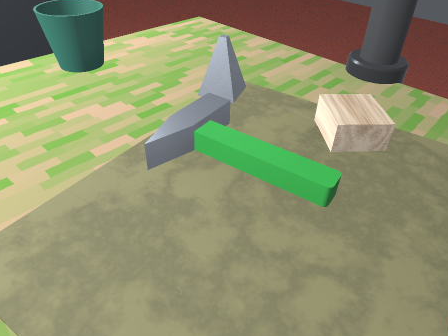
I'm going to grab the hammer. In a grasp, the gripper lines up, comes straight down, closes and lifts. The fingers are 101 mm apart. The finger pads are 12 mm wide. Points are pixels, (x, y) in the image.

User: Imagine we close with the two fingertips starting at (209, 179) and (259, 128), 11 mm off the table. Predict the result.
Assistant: It swings in the fingers, since they grip too far from its center of mass.
